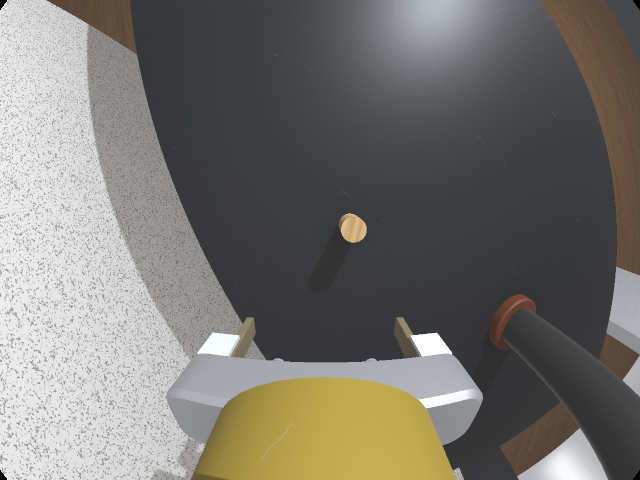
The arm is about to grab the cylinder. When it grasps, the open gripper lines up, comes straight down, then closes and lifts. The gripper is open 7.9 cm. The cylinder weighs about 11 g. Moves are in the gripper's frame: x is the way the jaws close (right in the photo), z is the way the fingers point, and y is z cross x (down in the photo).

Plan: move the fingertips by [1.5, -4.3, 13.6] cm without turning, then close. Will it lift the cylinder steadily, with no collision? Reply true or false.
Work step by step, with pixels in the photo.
Open fingertips: [301, 222] and [376, 222]
Their height above the table: 1.3 cm
Way in: clear.
The fingers overlap it by 2.7 cm from their tips.
Width at the pads: 2.4 cm
Once gripped, the pads press on it head-on.
Weight: about 11 g
Center of mass: [351, 227], 0.4 cm horizontally from the middle of where it's gripped
The pads can hold that.
Answer: true

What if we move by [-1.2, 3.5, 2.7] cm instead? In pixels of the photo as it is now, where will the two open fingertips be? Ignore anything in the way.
[253, 346] and [362, 348]

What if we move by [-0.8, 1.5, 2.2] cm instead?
[254, 327] and [372, 329]

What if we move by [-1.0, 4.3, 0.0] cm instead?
[248, 378] and [369, 381]

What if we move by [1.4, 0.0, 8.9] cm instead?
[296, 275] and [383, 275]
